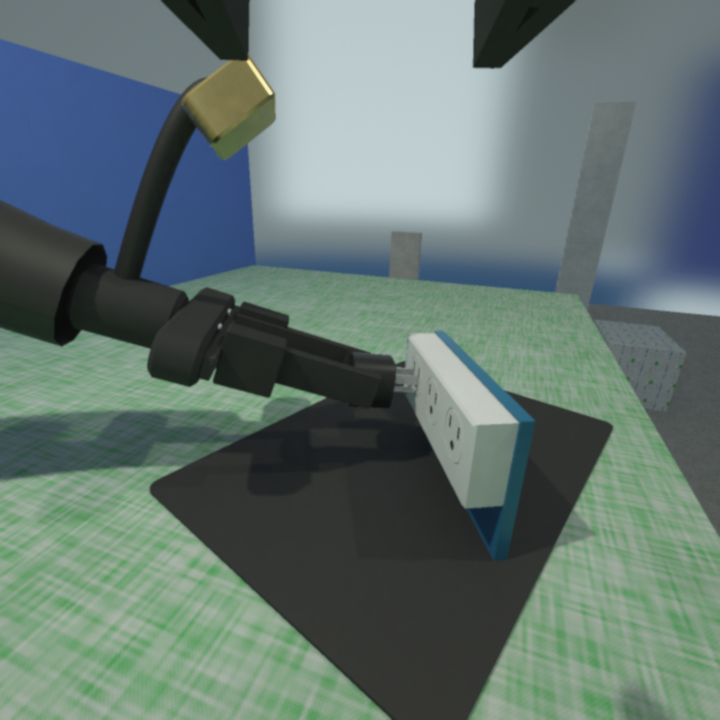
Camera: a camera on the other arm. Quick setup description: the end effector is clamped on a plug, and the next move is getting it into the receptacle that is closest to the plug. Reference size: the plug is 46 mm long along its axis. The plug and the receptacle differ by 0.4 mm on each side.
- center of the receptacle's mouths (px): (416, 375)
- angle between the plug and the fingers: 13°
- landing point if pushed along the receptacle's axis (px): (415, 383)
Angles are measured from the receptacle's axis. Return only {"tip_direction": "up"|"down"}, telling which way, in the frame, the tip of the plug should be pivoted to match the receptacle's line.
{"tip_direction": "up"}
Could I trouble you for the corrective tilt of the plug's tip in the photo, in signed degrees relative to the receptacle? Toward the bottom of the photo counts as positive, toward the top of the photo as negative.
-5°
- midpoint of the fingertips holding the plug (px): (370, 379)
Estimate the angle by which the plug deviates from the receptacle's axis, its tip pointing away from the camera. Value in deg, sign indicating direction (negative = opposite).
3
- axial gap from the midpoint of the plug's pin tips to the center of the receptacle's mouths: 1.0 mm
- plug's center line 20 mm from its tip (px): (386, 381)
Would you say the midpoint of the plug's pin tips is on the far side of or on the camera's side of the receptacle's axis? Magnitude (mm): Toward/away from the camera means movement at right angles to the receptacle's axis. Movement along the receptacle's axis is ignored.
Unclear from this view: probably between 0.0 mm and 12.0 mm to the far side. I'd look again from closer, or from another side.
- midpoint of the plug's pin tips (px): (414, 383)
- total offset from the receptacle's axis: 5.7 mm
